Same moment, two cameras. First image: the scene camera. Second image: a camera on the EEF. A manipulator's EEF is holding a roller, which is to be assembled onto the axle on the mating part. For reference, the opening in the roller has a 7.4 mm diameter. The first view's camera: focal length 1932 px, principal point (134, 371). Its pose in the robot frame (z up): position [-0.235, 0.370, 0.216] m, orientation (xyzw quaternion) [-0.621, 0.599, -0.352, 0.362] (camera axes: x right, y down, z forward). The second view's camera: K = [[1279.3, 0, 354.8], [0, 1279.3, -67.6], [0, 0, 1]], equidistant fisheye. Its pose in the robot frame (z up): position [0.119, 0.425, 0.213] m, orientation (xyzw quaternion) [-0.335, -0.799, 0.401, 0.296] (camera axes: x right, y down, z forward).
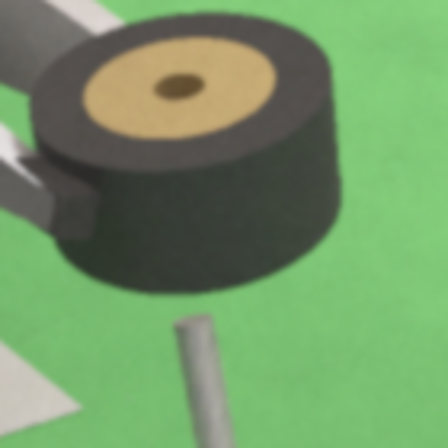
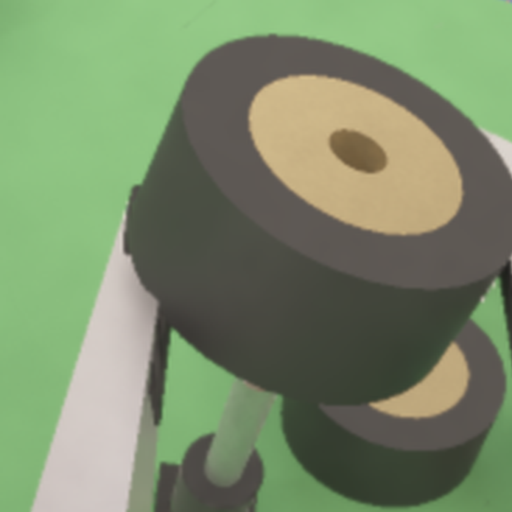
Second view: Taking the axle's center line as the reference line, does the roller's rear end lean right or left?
right
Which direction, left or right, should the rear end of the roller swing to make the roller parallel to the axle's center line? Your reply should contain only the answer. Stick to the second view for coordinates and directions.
left
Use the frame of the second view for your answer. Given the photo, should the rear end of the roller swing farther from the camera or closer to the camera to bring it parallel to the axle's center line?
closer
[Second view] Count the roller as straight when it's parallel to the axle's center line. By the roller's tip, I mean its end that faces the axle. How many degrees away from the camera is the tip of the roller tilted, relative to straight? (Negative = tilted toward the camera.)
-23°
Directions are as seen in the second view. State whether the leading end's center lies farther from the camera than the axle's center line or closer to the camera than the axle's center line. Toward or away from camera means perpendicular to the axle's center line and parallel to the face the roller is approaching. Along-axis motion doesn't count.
farther
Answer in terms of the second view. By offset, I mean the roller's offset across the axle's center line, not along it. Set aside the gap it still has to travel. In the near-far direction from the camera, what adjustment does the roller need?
Move it nearer the camera.
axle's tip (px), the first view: (192, 319)
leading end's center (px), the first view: (195, 212)
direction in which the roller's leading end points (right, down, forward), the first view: [0.13, 0.78, 0.62]
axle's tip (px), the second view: (262, 370)
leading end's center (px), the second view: (290, 273)
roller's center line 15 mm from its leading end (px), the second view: (337, 188)
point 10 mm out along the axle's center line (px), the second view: (272, 342)
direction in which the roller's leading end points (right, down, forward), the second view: [-0.40, 0.81, 0.43]
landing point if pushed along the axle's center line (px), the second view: (271, 325)
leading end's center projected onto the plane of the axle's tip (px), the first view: (216, 324)
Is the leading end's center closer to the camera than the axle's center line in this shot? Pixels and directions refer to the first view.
yes
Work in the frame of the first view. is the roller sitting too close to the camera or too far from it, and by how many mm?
too close to the camera, 5.9 mm
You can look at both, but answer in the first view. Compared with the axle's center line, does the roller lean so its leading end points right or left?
left
